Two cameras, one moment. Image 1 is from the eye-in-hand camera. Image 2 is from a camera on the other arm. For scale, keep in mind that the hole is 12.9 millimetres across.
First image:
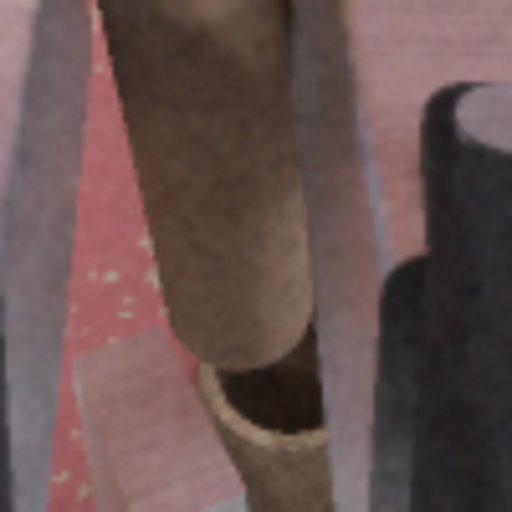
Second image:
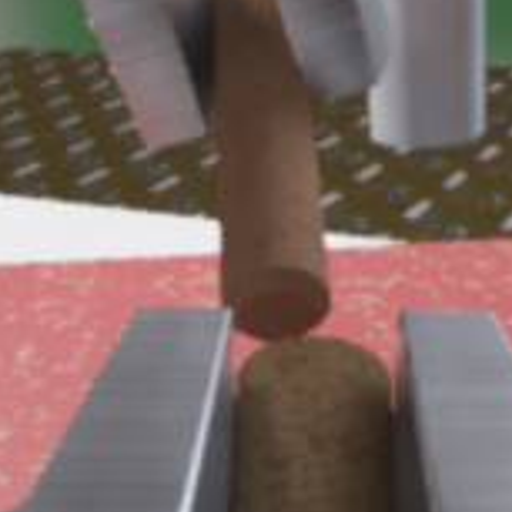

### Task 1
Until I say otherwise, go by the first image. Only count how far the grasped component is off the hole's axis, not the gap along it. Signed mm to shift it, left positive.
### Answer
-4.3 mm

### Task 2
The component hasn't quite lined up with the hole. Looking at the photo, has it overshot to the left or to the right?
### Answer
It has overshot to the left.

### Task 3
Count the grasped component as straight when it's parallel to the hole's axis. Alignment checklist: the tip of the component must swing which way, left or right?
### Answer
left

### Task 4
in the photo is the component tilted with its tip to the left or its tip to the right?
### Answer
right
